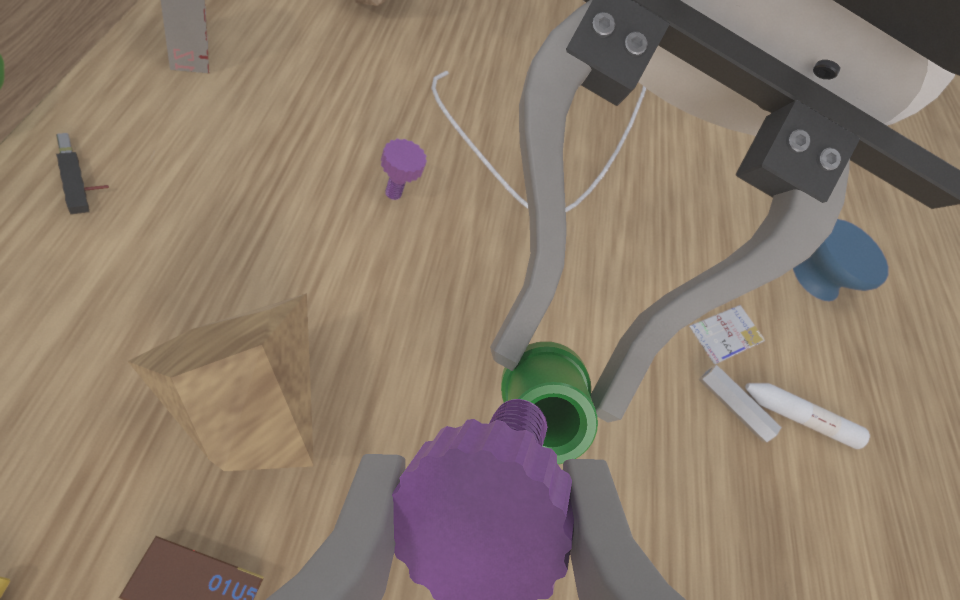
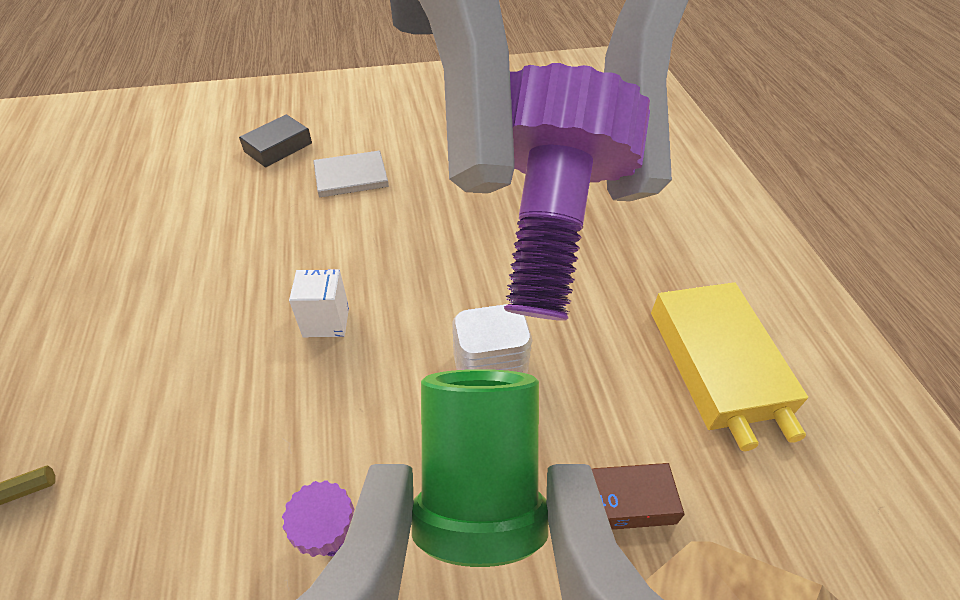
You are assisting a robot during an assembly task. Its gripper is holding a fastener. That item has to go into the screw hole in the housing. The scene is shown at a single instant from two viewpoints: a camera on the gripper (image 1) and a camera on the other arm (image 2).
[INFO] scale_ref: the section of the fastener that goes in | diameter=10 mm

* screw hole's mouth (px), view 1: (553, 425)
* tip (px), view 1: (519, 423)
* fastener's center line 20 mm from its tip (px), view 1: (496, 482)
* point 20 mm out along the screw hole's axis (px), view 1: (563, 477)
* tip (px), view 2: (535, 315)
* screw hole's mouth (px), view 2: (479, 378)
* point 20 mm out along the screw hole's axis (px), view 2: (479, 243)
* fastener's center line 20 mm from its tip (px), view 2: (556, 184)
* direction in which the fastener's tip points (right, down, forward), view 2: [-0.16, 0.98, -0.08]
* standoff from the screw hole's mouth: 9 mm
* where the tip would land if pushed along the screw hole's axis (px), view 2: (535, 378)
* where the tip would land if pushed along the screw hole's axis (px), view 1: (518, 403)
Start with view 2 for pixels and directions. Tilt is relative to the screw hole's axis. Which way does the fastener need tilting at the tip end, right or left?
Right
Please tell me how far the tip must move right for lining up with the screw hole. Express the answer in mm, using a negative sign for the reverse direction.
-8
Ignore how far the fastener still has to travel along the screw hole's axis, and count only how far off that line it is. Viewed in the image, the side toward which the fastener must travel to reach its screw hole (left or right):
Left
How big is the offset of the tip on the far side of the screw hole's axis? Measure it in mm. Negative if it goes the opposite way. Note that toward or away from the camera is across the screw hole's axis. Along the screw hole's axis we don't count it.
0
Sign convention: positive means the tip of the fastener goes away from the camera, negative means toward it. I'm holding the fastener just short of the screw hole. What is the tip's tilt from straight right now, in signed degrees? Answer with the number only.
-7
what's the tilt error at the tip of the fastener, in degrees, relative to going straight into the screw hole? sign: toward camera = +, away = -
+7°
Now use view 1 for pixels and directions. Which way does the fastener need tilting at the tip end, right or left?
Left
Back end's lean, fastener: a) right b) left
b
